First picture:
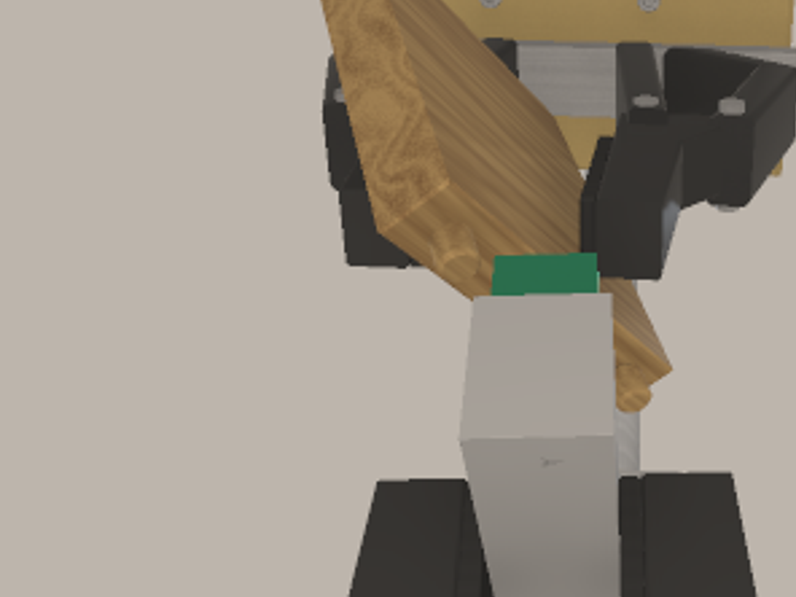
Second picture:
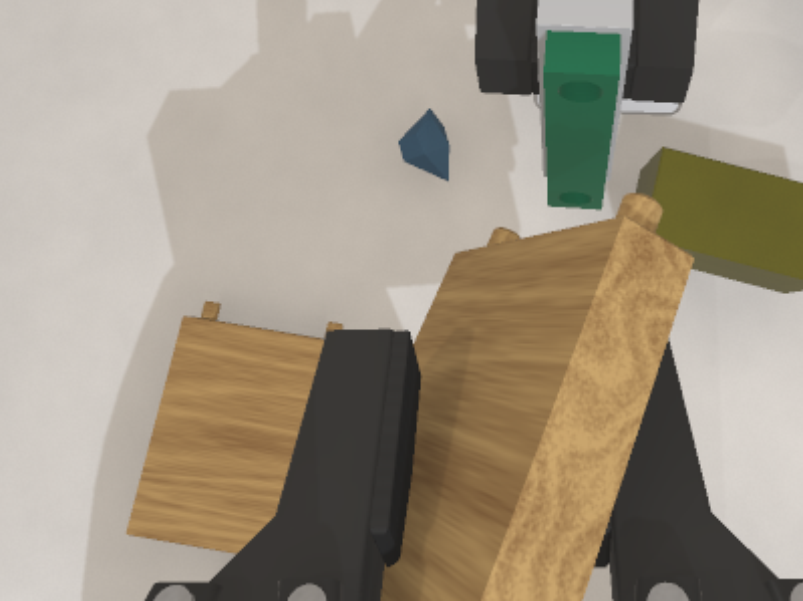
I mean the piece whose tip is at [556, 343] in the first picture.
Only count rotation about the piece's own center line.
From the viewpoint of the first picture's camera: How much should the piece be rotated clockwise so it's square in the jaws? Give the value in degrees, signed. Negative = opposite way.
31

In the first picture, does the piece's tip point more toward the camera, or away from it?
Toward

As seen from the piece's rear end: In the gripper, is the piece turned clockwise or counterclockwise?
Clockwise

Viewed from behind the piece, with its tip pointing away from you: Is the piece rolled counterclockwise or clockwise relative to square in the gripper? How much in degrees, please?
Clockwise, 31 degrees

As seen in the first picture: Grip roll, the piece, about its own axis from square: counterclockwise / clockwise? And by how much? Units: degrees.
Counterclockwise, 31 degrees
